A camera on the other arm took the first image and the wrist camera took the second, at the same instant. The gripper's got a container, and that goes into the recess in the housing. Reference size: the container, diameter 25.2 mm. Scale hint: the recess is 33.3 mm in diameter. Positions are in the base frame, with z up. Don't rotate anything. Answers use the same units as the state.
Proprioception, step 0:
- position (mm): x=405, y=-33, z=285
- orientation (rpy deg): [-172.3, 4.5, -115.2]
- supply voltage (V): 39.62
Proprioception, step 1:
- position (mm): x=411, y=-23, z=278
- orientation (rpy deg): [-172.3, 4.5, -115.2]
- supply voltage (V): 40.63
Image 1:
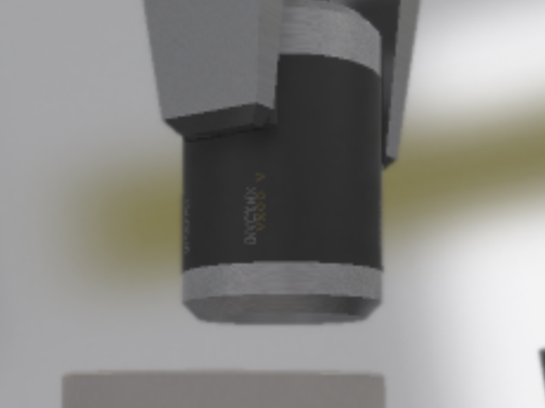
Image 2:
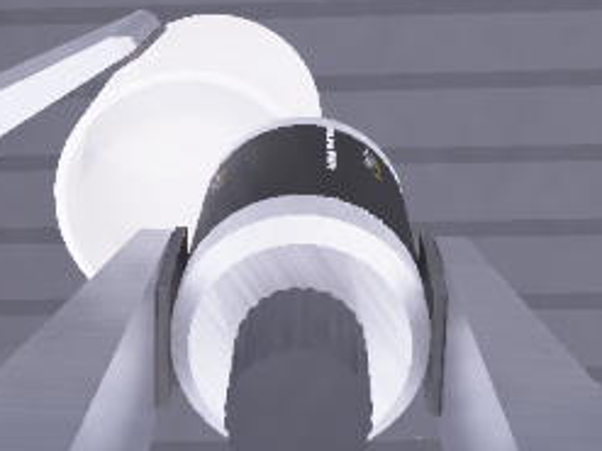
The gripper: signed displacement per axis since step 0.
x=6, y=10, z=-7
